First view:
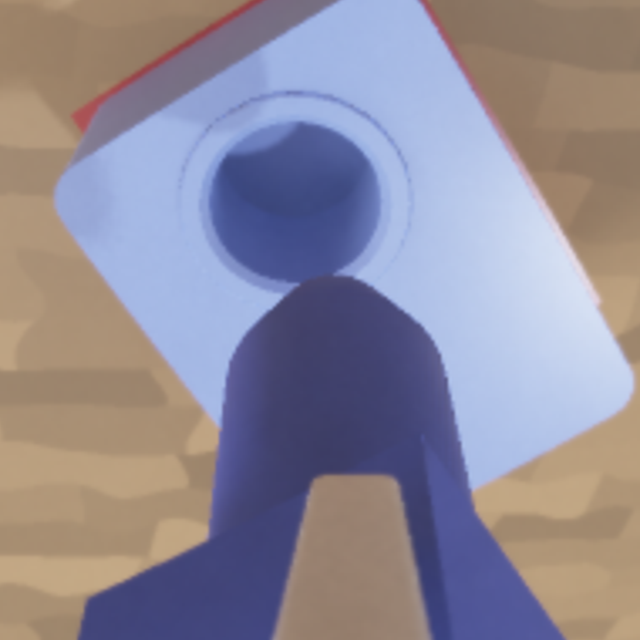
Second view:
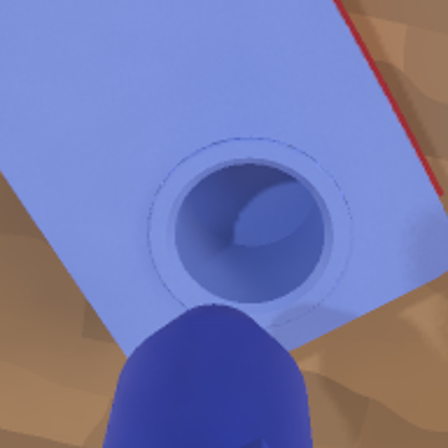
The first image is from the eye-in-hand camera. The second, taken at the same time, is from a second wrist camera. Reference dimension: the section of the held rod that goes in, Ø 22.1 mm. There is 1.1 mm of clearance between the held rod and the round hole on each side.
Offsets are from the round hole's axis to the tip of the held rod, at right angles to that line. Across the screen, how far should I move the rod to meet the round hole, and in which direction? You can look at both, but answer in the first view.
3.8 mm to the left
